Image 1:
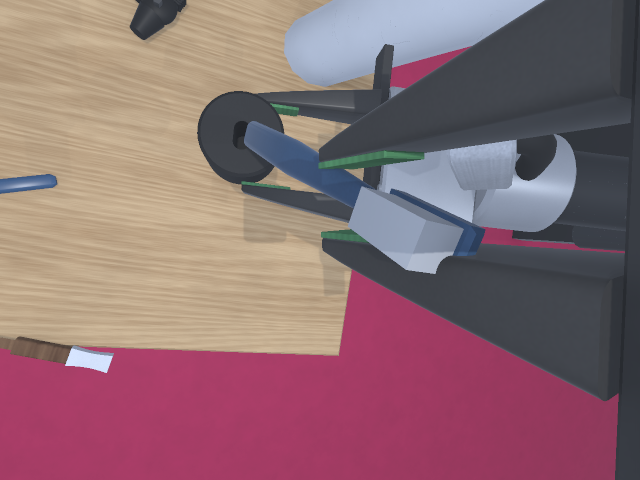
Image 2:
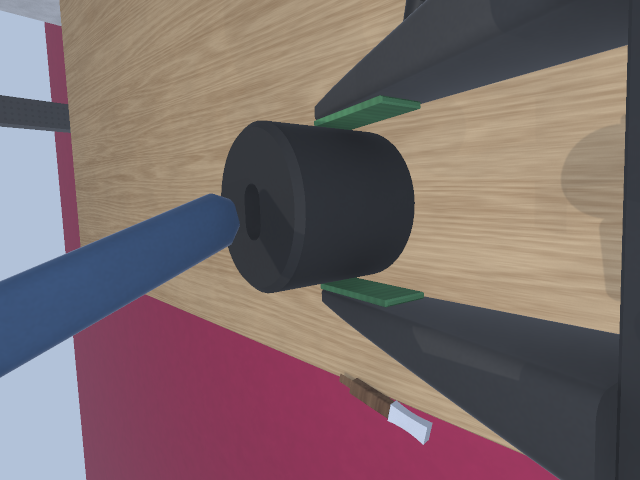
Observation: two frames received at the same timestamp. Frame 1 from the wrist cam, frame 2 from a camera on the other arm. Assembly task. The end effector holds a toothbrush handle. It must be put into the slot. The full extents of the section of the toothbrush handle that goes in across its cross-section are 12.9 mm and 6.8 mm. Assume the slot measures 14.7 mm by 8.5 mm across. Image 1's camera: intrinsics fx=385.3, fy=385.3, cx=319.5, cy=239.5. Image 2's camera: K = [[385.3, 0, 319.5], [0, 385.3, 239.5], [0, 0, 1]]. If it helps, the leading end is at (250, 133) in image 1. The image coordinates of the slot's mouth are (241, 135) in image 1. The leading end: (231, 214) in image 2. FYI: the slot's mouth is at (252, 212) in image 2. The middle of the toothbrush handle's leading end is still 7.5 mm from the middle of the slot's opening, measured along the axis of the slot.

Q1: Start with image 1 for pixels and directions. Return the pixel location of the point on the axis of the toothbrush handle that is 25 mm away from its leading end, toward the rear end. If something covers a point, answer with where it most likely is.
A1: (264, 141)

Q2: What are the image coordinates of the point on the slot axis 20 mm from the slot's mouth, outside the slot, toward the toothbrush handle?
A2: (241, 125)

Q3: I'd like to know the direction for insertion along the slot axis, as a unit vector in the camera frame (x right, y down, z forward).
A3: [-0.19, -0.03, 0.98]

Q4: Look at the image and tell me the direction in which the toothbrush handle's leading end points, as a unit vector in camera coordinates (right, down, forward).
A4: [-0.41, -0.38, 0.83]

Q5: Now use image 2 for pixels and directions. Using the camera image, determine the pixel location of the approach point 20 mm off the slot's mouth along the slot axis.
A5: (172, 215)

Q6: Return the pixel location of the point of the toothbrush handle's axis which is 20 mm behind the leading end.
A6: (159, 249)

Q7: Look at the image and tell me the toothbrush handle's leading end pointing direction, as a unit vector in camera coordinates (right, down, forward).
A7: [0.55, -0.41, 0.73]

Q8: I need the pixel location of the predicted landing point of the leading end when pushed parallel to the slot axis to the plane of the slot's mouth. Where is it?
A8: (259, 212)

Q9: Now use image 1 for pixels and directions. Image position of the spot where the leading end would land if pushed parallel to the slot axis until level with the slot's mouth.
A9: (250, 136)

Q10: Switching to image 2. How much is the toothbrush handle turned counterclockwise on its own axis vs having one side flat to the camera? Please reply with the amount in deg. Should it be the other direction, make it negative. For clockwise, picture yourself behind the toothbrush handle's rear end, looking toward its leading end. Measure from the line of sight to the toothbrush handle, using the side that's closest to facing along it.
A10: -19

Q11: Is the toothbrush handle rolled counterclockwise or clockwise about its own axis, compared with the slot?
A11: clockwise

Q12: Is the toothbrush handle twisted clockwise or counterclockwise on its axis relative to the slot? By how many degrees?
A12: 6° clockwise

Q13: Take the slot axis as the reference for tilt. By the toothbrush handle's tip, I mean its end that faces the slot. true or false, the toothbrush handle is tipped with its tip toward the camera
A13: false

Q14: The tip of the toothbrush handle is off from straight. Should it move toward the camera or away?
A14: toward

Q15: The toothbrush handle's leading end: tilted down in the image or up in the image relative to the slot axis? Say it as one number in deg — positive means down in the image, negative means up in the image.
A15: -19

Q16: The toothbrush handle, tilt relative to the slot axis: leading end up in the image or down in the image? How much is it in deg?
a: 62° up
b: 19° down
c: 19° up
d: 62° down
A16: c

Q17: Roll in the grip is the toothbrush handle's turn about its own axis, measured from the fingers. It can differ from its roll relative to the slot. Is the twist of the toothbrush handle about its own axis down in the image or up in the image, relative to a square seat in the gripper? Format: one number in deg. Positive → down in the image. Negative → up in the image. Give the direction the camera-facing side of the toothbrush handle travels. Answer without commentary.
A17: +14

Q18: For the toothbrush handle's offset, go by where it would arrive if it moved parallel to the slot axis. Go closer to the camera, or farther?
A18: Farther.

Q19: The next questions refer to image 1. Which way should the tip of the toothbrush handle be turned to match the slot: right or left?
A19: Right

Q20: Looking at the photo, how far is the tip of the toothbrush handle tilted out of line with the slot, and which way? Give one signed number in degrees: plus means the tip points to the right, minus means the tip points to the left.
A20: -14°

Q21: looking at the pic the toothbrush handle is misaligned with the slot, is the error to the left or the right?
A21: to the right

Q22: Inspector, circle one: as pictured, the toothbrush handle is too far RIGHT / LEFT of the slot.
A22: Right
